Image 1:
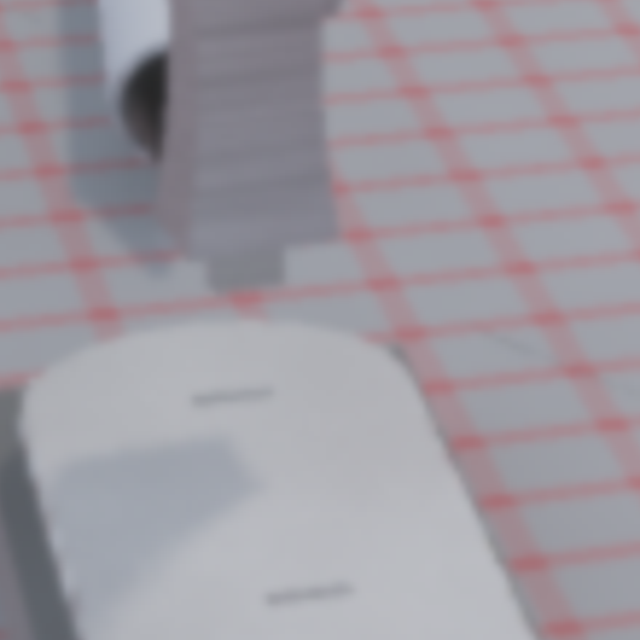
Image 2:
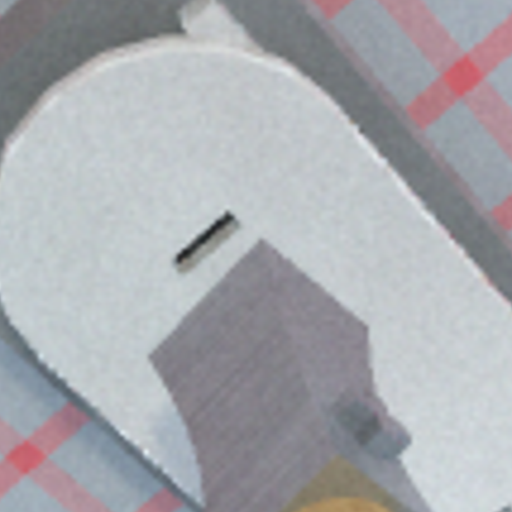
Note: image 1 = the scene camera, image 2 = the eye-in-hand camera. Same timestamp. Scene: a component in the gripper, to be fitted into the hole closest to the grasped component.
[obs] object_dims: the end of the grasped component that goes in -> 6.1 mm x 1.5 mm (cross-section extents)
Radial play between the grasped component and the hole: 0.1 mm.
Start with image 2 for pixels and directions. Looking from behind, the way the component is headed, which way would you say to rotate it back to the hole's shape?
Clockwise.
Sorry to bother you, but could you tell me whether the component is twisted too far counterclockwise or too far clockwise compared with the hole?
Counterclockwise
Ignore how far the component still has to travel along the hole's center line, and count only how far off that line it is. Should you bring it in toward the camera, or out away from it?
In toward the camera
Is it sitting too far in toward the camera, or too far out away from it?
Too far out away from it
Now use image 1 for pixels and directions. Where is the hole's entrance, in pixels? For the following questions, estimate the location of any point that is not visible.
(232,396)
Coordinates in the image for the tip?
(247,288)
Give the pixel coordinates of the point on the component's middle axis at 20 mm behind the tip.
(245,58)
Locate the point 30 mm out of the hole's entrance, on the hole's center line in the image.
(230,55)
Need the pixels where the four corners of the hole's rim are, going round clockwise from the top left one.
(191,396), (269,387), (272,396), (194,405)
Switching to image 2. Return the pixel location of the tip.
(247,308)
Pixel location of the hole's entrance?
(205,244)
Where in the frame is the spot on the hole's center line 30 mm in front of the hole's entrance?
(269,442)
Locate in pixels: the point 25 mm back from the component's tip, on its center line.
(304,482)
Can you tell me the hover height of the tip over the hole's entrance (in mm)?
10.1 mm
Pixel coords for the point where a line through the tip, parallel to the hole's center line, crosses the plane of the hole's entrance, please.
(227,247)
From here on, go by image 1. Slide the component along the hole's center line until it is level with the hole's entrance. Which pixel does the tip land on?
(247,401)
